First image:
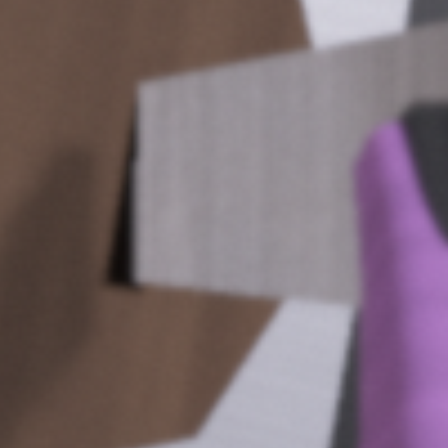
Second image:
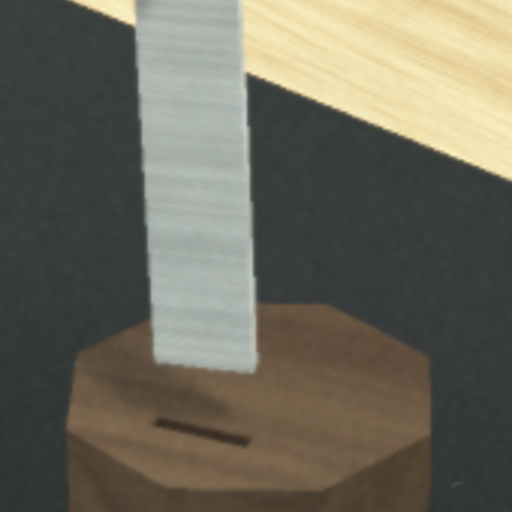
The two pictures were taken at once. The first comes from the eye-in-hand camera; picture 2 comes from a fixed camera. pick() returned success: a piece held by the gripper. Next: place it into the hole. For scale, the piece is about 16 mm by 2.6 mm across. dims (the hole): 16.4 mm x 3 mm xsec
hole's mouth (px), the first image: (138, 193)
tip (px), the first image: (153, 182)
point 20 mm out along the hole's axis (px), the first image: (186, 188)
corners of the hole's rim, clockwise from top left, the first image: (138, 95), (173, 101), (139, 290), (104, 284)
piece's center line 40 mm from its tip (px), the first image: (293, 177)
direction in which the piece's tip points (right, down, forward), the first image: [0.00, -0.02, 1.00]
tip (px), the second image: (205, 364)
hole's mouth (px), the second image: (201, 430)
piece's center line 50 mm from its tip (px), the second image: (192, 86)
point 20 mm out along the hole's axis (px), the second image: (199, 321)
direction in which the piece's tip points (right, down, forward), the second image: [0.08, 0.85, 0.52]
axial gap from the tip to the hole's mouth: 11.8 mm
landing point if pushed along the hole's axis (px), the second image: (207, 427)
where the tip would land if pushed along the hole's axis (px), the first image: (127, 185)
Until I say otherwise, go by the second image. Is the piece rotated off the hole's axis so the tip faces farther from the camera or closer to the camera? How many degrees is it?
farther, 2°
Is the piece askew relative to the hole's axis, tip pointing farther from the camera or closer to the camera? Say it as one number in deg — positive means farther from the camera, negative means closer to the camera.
+2
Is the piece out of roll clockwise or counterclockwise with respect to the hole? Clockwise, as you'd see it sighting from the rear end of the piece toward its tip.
counterclockwise
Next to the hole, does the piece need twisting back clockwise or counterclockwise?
clockwise
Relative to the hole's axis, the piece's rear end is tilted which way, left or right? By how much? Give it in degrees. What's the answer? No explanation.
left, 1°
